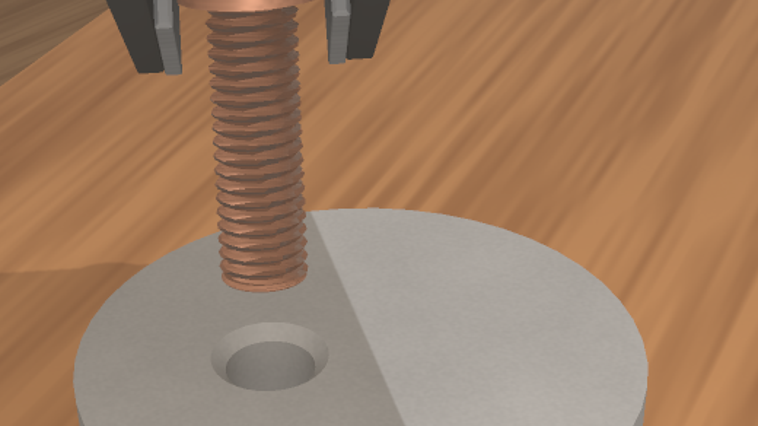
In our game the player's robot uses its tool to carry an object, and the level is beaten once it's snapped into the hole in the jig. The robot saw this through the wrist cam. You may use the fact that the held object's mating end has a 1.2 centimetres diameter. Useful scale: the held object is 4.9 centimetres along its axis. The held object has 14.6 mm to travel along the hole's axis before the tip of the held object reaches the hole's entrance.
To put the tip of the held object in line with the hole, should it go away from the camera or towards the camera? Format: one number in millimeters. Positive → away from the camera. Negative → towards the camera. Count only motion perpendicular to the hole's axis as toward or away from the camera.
2
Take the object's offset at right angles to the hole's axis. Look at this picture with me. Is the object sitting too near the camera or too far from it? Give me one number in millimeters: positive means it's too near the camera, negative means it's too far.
+2 mm
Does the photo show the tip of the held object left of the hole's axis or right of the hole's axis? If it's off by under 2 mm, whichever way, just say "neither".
neither
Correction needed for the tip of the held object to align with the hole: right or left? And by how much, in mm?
0 mm
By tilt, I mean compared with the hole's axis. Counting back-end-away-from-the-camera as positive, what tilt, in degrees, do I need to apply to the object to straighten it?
-11 degrees
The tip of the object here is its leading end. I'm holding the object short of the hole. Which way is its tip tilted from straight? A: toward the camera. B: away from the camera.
A
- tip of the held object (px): (264, 277)
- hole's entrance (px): (269, 355)
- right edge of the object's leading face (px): (306, 275)
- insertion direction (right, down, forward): [0.08, 0.82, 0.57]
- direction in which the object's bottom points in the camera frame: [0.07, 0.92, 0.39]
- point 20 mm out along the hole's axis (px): (262, 234)
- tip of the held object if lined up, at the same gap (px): (264, 268)
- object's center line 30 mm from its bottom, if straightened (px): (252, 73)
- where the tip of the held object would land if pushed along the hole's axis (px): (269, 364)
